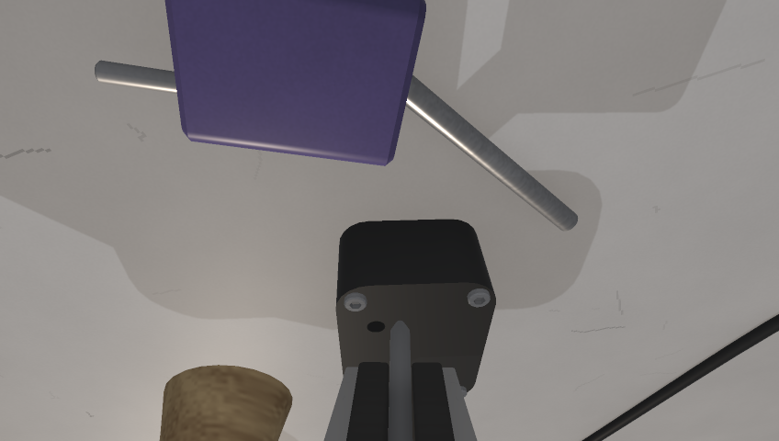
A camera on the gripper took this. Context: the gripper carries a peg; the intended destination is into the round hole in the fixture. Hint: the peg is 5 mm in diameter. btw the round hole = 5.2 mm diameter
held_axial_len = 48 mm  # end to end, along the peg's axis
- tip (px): (400, 323)
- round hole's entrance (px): (376, 326)
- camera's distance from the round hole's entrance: 12.8 cm
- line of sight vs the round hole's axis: 54°
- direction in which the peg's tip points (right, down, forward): [0.02, -0.56, 0.83]
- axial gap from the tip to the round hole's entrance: 6 mm
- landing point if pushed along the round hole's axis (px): (398, 305)
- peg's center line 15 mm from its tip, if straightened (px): (404, 375)

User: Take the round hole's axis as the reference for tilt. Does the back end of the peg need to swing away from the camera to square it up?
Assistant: Yes

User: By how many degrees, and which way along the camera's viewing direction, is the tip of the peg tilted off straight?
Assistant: 7° away from the camera

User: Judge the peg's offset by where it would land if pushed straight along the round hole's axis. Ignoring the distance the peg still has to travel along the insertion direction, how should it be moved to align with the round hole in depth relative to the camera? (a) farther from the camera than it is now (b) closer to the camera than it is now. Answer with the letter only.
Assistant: a

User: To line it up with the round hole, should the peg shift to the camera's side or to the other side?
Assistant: the other side

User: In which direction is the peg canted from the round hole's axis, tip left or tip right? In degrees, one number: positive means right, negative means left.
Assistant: 4

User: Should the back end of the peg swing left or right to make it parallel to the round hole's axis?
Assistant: right

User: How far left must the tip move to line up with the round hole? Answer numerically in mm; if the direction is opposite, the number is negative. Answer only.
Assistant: 7

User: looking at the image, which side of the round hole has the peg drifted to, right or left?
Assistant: right
